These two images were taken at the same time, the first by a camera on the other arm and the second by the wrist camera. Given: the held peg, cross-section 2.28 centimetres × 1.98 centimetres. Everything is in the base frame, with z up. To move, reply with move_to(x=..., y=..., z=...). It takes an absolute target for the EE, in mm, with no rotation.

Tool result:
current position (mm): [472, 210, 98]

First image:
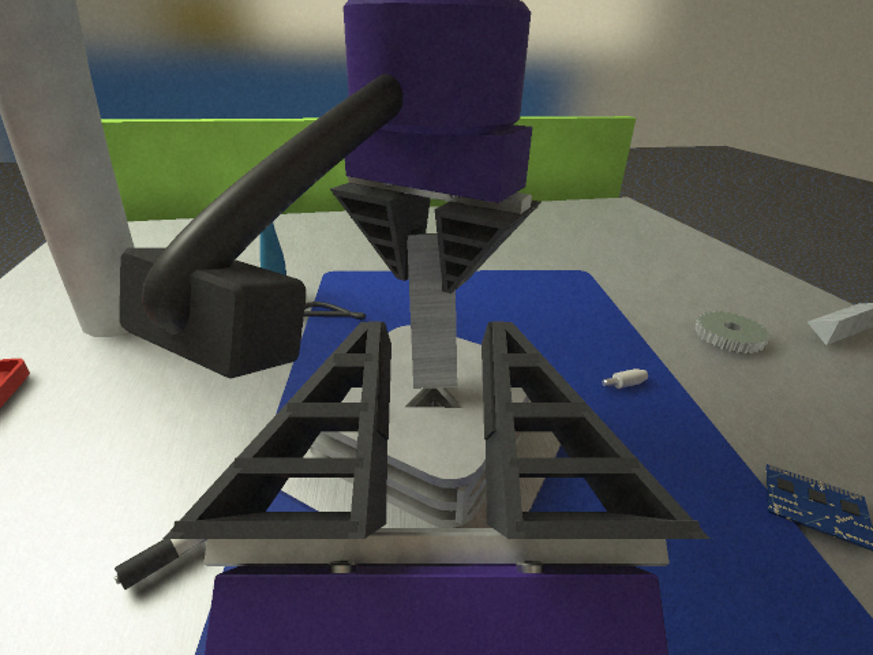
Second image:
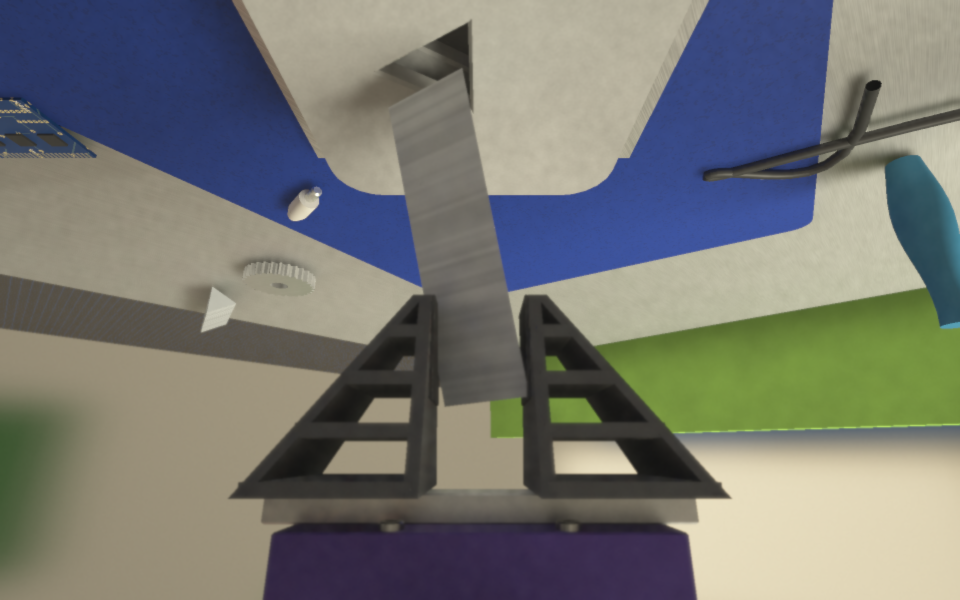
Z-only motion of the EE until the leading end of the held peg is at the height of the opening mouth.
move_to(x=472, y=210, z=90)
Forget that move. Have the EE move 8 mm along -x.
move_to(x=464, y=210, z=98)
